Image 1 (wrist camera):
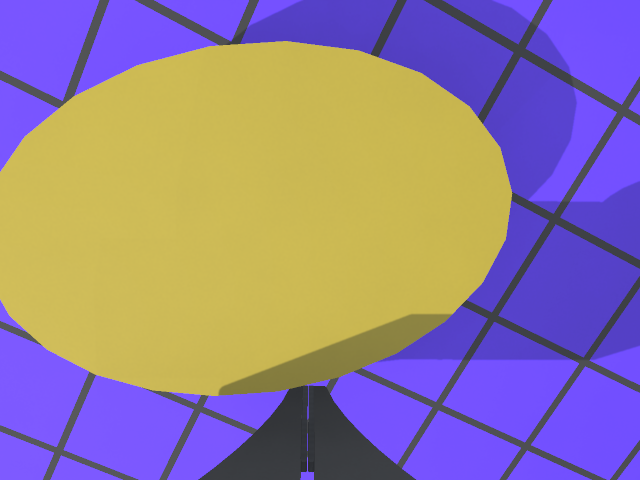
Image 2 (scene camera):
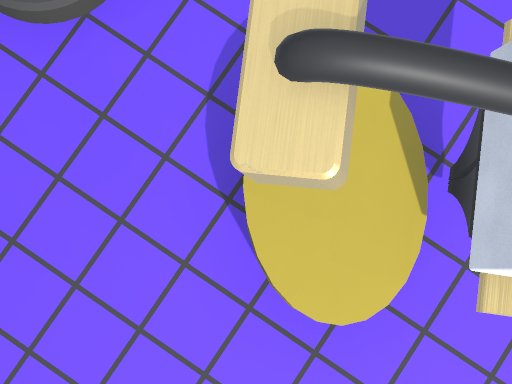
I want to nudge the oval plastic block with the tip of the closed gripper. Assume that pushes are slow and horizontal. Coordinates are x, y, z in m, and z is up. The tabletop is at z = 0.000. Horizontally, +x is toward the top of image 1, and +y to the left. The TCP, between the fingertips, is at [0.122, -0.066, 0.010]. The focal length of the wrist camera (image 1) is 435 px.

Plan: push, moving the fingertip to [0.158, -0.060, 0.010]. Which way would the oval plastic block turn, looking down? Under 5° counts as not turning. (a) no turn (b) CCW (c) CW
a

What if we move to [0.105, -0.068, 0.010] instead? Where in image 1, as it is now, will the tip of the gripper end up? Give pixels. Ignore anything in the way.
[313, 437]

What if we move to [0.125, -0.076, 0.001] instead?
[337, 367]
